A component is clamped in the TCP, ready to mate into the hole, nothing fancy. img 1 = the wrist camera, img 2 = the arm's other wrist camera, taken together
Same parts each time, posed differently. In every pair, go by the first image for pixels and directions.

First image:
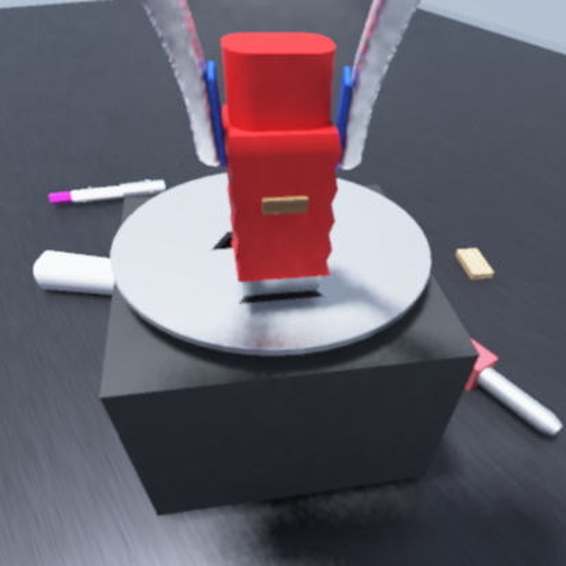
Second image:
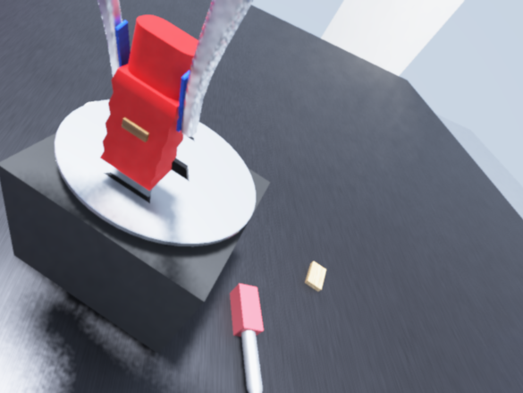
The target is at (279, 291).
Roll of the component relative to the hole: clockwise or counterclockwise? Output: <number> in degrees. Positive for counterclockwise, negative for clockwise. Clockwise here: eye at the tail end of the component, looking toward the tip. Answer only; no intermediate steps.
0
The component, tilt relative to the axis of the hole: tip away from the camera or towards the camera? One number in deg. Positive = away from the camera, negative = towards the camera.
0

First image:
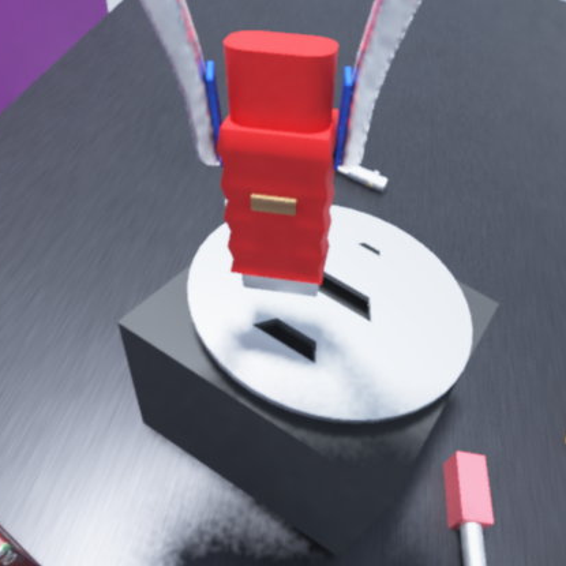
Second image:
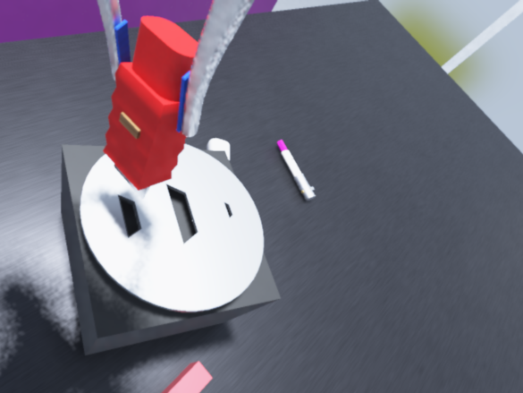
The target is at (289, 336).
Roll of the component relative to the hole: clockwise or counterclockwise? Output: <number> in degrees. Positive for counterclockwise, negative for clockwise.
22
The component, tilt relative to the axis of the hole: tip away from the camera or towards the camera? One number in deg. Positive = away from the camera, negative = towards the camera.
-7

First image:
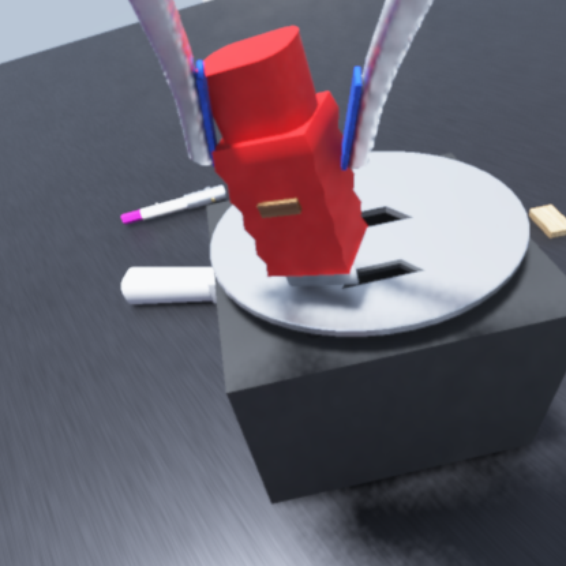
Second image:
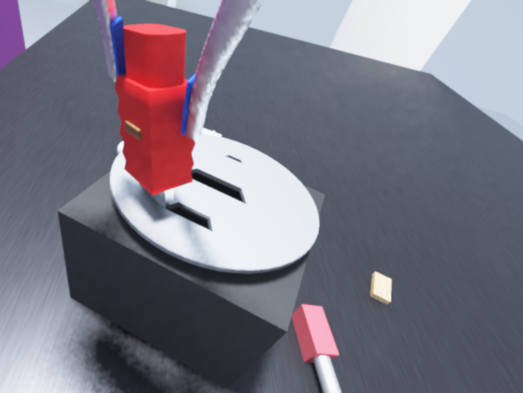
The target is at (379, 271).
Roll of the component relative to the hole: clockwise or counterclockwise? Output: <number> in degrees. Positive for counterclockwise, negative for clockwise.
-30
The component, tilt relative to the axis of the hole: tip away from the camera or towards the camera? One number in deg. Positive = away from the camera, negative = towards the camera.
2
